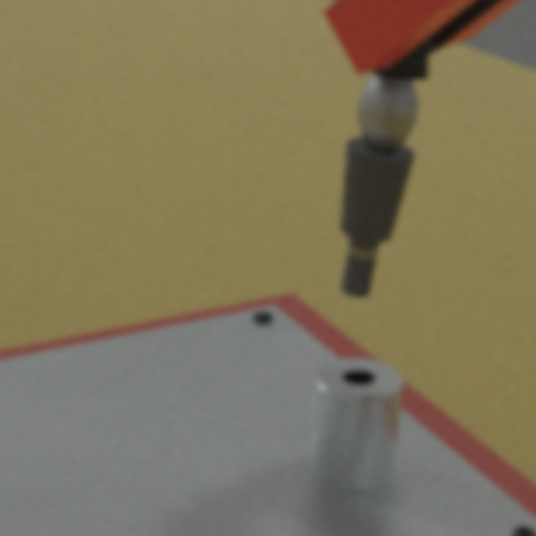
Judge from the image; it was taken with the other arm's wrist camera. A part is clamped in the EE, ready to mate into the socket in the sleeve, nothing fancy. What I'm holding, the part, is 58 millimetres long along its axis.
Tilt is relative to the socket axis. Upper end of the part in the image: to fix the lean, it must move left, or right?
left
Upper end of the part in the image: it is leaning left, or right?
right
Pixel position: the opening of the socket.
(359, 377)
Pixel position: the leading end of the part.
(355, 291)
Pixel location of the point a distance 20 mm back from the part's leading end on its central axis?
(377, 171)
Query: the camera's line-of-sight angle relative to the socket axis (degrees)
63°
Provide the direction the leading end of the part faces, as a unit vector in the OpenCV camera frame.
[-0.18, 0.92, 0.35]
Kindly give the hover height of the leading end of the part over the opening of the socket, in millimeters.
14.3 mm
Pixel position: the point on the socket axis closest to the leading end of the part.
(363, 295)
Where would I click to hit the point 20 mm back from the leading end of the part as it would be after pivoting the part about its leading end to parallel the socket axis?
(361, 171)
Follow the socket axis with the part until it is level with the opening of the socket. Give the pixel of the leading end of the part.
(350, 373)
